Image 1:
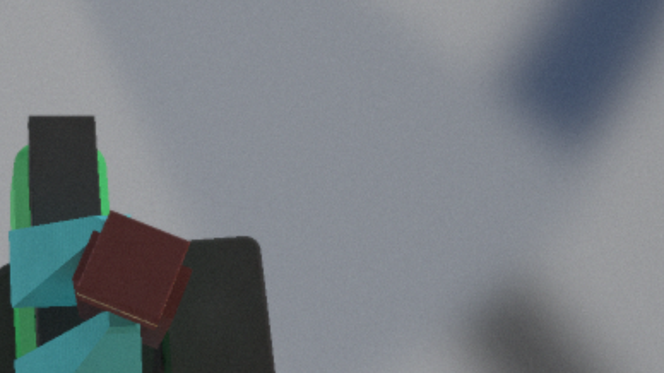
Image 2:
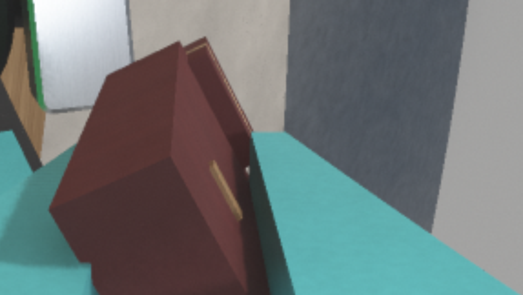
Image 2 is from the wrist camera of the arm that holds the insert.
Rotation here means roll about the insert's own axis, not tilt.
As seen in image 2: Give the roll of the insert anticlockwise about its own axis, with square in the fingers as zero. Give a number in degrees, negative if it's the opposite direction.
27
